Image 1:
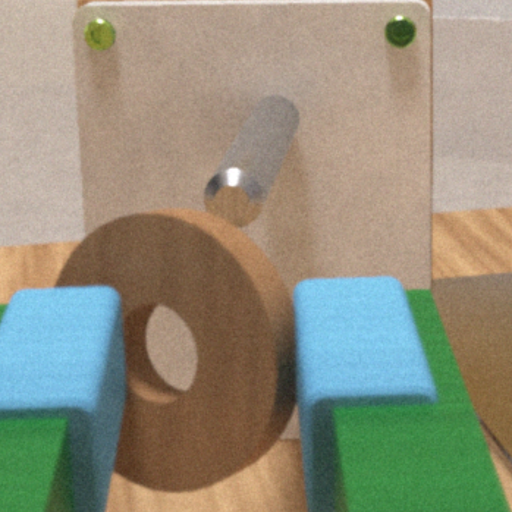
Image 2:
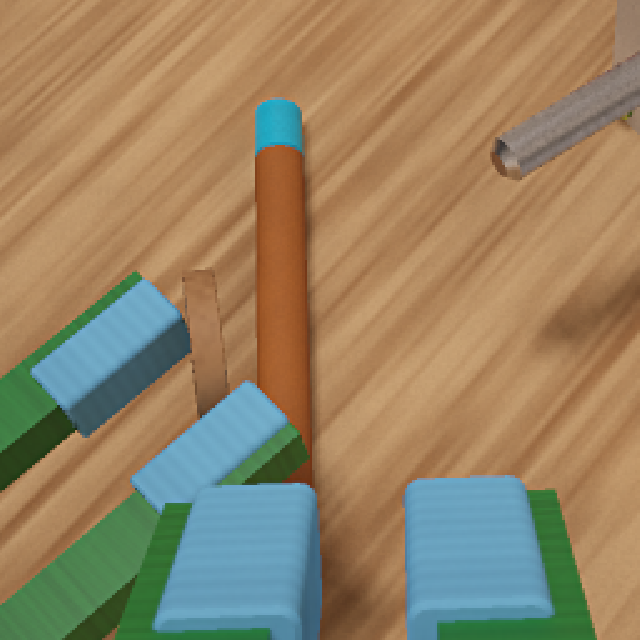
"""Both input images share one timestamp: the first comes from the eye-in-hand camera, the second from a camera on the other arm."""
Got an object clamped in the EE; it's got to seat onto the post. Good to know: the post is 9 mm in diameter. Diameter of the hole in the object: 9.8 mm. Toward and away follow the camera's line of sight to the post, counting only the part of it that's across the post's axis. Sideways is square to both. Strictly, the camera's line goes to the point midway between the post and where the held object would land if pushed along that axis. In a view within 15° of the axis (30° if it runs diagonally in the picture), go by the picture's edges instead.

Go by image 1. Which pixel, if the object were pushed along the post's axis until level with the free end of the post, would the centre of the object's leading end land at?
[259, 186]

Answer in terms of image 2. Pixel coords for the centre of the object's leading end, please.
[222, 349]

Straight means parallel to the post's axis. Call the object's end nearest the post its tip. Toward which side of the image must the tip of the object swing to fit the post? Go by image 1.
Left

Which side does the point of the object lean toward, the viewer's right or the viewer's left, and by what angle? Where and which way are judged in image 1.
The viewer's right, 25°

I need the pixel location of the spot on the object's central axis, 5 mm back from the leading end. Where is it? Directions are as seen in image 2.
[192, 352]

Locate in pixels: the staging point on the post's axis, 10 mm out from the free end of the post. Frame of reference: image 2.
[454, 191]

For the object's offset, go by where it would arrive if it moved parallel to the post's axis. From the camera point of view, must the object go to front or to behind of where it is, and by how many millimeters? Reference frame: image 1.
To behind, 4 mm

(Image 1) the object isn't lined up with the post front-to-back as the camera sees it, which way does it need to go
back, away from the camera

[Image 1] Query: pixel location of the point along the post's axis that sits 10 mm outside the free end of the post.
[221, 221]

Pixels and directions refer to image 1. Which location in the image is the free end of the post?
[231, 202]

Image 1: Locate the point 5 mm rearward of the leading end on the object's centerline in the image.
[156, 353]

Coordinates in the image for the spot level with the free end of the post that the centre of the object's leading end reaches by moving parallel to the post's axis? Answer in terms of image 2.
[512, 171]

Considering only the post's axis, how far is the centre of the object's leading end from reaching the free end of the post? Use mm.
62 mm

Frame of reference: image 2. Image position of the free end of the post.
[498, 164]

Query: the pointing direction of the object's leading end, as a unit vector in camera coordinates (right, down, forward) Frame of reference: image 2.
[0.98, -0.11, 0.17]

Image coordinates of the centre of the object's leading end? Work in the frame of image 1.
[185, 343]

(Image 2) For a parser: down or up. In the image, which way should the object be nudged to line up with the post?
up

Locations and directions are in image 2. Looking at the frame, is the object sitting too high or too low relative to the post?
Too low
